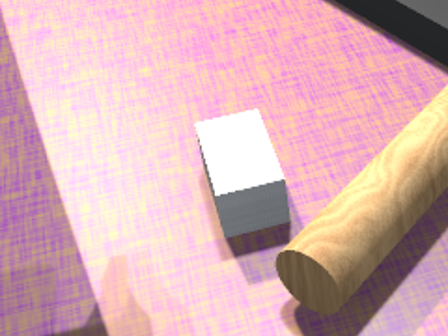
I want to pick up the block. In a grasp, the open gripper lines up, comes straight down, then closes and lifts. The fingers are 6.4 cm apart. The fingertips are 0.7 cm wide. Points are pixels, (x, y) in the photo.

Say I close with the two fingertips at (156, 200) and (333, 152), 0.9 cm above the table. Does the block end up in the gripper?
Yes.
